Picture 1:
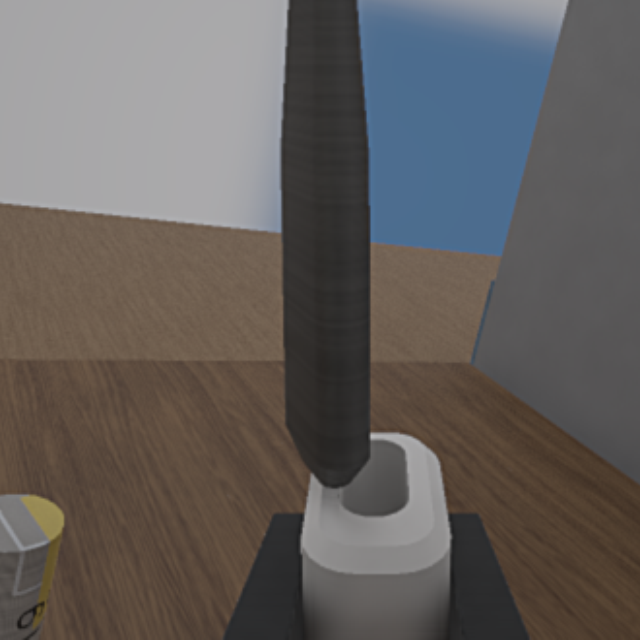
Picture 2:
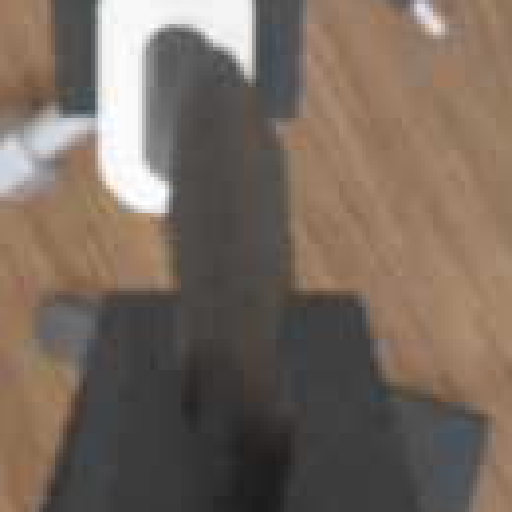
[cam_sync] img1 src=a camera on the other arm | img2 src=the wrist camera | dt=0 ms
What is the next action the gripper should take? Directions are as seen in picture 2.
Roll the held spatula handle 27° clockwise, as seen from its rear end. Move the held spatula handle 6.0 mm left and 0.6 mm away from the camera. Then slide it straight in.

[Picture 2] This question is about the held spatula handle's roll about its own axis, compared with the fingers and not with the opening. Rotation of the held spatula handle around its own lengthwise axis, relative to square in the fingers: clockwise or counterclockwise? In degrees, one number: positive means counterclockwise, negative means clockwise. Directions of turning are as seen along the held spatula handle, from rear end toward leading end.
27

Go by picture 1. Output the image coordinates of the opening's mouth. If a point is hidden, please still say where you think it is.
[374, 474]

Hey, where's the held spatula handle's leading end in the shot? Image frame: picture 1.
[326, 468]

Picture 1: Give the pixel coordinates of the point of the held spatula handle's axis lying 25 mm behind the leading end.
[324, 275]

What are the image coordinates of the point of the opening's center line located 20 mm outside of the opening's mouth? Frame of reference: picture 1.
[374, 322]

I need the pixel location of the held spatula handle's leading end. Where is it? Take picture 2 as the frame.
[232, 105]

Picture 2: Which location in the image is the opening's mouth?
[177, 104]

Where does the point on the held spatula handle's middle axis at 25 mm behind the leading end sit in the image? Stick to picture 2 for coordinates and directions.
[232, 192]

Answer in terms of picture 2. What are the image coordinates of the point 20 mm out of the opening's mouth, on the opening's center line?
[170, 170]

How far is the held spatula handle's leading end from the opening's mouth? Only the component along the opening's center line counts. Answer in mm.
1.0 mm

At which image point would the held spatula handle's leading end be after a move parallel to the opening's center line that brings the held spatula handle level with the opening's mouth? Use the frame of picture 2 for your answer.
[232, 102]

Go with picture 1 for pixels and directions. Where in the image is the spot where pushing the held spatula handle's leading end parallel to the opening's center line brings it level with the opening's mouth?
[326, 475]
